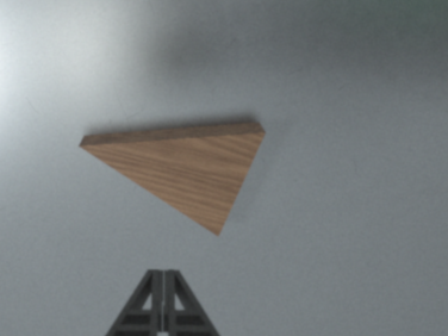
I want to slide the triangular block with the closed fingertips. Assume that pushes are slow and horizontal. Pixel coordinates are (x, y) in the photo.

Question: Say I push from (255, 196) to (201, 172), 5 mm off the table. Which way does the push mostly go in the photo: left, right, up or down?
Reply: left

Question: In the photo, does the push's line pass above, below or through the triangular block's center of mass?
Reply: Through it

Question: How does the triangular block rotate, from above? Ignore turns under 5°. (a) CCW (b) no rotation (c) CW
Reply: b
